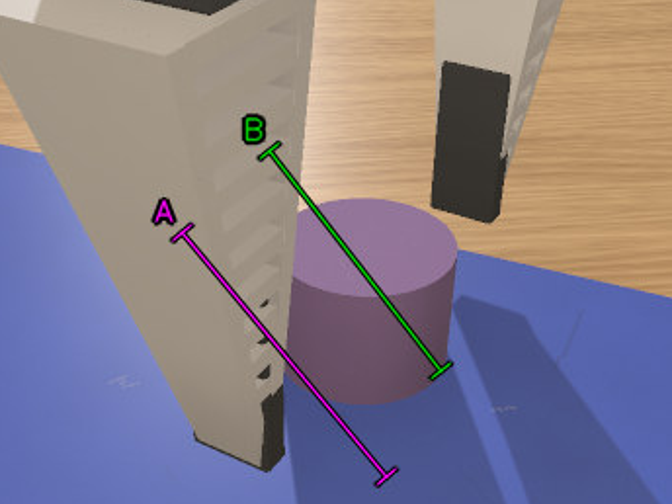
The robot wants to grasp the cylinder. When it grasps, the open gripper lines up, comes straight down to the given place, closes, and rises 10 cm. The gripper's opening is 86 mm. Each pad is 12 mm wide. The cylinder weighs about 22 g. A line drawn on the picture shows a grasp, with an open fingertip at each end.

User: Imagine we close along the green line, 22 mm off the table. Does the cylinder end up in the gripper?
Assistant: Yes.
